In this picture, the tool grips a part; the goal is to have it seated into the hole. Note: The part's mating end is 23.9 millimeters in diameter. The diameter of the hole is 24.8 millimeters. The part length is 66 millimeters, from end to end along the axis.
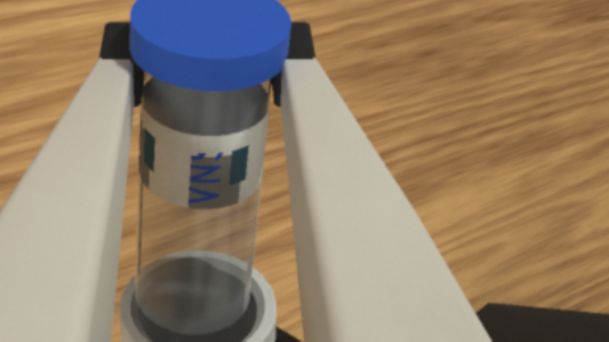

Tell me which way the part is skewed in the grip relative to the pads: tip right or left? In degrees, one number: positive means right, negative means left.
-3

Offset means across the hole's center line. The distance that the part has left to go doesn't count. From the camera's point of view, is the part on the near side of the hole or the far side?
The far side.

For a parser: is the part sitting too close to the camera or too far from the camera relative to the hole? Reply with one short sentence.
It is too far from the camera.

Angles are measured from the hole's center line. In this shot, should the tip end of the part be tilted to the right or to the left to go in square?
It should be tilted to the right.

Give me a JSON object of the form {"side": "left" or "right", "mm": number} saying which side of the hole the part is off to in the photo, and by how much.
{"side": "left", "mm": 1.1}
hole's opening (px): (197, 303)
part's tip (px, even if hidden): (192, 294)
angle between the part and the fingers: 90°
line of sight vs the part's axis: 45°
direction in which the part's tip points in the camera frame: [-0.06, 0.89, 0.46]

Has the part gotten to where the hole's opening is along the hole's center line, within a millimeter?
yes
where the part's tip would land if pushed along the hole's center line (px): (192, 296)
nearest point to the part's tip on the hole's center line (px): (197, 300)
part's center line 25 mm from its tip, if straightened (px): (191, 199)
